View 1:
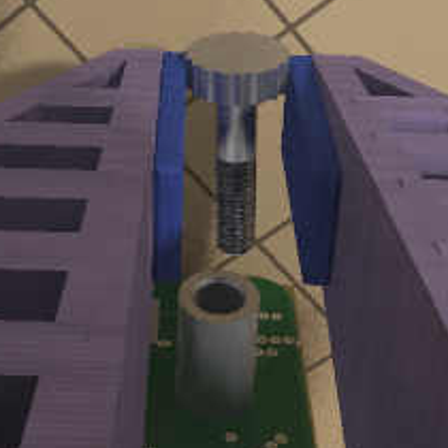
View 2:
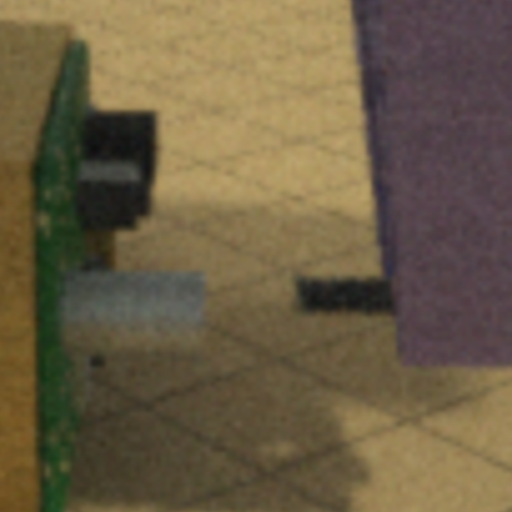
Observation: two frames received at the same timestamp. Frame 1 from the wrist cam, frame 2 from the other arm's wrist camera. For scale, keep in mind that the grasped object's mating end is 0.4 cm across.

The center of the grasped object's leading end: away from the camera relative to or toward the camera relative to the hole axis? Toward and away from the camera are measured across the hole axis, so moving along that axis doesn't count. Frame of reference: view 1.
toward

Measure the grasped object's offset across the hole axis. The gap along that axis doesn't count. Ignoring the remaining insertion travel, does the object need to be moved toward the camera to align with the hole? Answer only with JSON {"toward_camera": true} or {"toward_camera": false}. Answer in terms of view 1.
{"toward_camera": false}

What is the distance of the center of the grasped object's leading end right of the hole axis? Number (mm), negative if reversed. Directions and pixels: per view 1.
1.4

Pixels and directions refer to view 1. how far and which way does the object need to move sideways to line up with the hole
1.4 mm left

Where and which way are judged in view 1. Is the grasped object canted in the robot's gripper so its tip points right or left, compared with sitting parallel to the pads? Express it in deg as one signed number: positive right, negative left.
2.1

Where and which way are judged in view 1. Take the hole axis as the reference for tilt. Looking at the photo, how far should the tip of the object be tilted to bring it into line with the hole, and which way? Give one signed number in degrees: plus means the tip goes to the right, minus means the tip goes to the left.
-2.1°
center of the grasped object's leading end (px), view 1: (235, 244)
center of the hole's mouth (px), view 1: (219, 295)
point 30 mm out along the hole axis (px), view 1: (231, 36)
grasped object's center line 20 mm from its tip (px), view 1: (237, 62)
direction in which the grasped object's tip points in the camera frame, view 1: [0.01, 0.92, 0.40]
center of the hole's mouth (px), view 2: (203, 316)
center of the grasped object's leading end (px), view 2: (294, 294)
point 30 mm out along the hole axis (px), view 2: (508, 324)
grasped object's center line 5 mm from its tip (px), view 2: (345, 295)
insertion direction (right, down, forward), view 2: [-1.00, -0.03, 0.02]
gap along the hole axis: 8.7 mm
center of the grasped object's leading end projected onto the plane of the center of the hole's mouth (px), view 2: (204, 292)
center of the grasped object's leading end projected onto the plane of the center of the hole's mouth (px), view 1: (231, 314)

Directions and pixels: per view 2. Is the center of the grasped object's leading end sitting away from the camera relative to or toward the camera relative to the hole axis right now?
toward

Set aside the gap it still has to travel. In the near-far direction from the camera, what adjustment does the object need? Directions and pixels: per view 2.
Move it farther from the camera.
